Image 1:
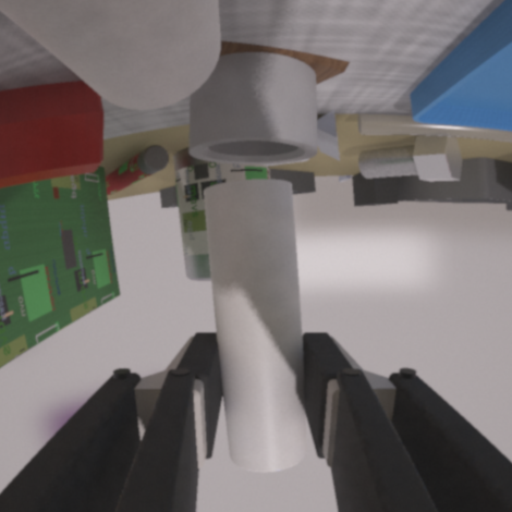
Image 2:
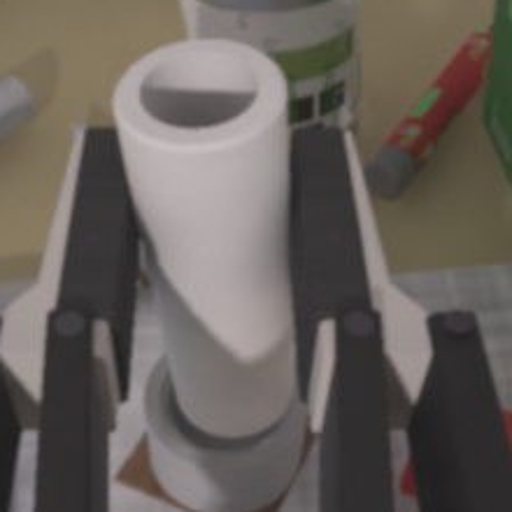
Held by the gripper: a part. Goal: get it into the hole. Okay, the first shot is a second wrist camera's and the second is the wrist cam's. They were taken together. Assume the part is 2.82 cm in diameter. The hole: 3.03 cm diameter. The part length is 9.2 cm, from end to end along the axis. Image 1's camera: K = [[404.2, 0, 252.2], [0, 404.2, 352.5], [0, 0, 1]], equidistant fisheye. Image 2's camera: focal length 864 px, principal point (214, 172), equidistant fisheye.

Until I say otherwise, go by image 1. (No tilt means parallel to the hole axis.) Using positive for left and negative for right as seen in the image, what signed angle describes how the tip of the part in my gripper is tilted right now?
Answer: 5°
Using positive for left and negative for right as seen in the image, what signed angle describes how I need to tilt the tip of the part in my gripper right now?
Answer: -5°
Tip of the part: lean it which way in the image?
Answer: Right
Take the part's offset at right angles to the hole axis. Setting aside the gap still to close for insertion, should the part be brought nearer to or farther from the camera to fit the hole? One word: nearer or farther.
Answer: farther
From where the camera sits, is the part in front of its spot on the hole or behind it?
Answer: in front
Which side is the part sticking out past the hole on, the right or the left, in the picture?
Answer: left
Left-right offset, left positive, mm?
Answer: 1.8 mm
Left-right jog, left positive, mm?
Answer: -1.8 mm
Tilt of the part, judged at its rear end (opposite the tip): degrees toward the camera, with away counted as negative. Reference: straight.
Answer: 2°
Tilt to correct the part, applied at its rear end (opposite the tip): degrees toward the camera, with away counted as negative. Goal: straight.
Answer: -2°
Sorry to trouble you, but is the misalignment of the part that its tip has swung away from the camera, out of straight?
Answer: Yes
